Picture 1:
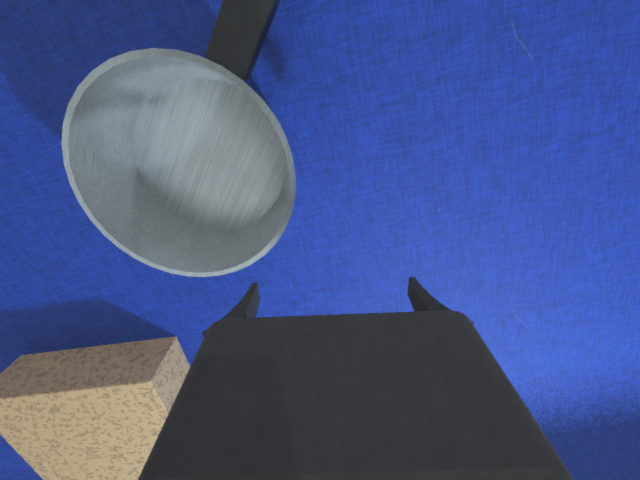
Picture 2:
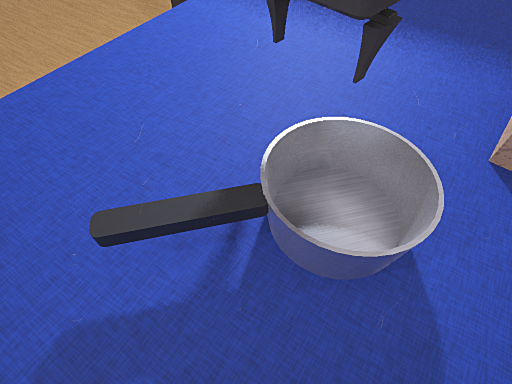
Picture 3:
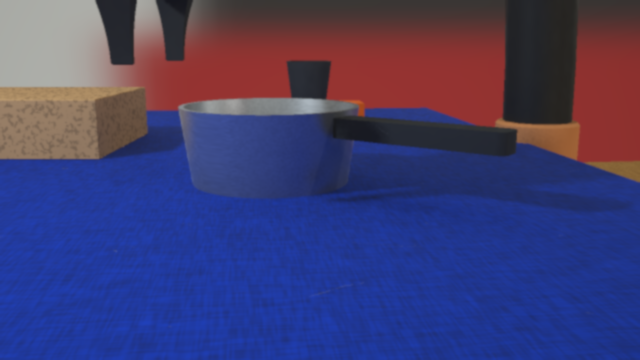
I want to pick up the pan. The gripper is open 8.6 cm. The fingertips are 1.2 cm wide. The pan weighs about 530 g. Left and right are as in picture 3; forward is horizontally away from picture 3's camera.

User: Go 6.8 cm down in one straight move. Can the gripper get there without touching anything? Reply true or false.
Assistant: false
